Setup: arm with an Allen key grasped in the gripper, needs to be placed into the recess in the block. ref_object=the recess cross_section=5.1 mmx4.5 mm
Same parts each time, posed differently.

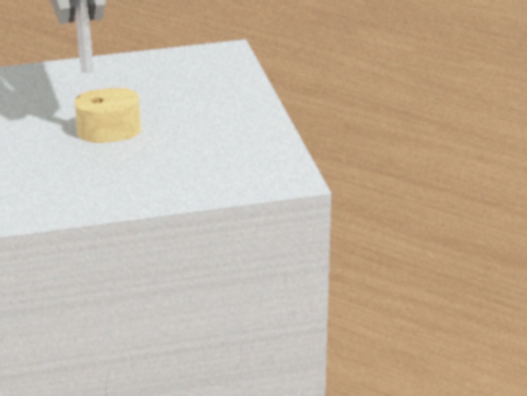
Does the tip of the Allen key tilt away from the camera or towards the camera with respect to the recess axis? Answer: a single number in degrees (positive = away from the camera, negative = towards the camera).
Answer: 0
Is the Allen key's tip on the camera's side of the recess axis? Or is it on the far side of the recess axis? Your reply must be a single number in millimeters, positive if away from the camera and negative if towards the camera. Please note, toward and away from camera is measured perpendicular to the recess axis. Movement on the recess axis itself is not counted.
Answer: -0.2
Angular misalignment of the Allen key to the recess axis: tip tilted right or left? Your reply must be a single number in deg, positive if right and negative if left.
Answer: 0
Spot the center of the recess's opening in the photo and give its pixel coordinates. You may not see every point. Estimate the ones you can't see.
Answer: (97, 100)
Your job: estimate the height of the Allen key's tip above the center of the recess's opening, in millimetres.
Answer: 11.3 mm

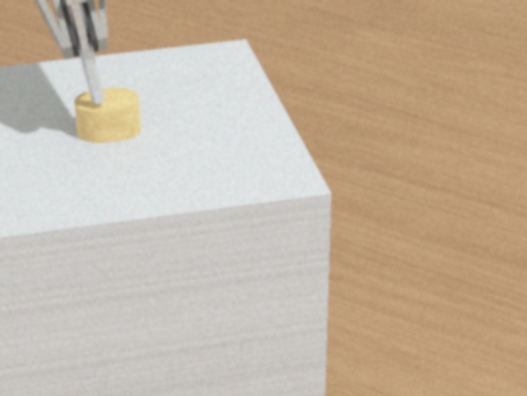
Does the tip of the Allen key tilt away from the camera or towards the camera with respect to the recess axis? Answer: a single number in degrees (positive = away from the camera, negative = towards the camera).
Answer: 4
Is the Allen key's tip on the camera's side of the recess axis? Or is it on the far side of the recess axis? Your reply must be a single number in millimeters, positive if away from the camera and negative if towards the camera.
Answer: -4.6
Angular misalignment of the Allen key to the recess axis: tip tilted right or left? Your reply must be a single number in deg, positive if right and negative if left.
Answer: 8
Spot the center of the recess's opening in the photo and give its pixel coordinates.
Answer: (97, 100)
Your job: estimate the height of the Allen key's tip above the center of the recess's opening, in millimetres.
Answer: 2.2 mm
